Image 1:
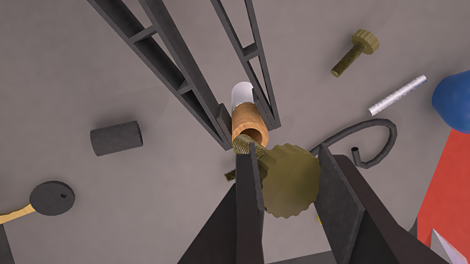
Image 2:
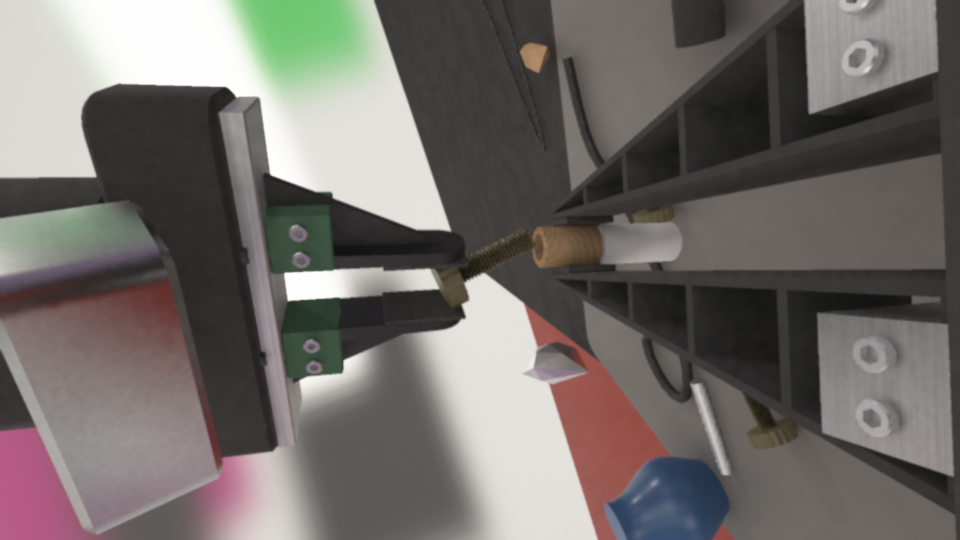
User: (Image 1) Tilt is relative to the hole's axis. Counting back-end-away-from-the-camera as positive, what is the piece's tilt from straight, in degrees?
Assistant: -7 degrees
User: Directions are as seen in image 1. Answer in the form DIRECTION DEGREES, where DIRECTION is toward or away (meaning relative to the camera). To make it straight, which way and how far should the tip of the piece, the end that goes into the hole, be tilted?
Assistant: toward 7
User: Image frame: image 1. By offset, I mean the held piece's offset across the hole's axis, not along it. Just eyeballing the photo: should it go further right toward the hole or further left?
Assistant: It should go further right.
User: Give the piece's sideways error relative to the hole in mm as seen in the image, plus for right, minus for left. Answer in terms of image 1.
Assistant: -3 mm
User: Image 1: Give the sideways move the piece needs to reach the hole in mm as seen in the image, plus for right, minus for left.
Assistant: +3 mm
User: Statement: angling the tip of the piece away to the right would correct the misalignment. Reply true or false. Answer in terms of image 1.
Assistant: true
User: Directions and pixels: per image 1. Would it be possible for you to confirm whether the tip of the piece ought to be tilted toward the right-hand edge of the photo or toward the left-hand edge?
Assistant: It ought to be tilted toward the right-hand edge.
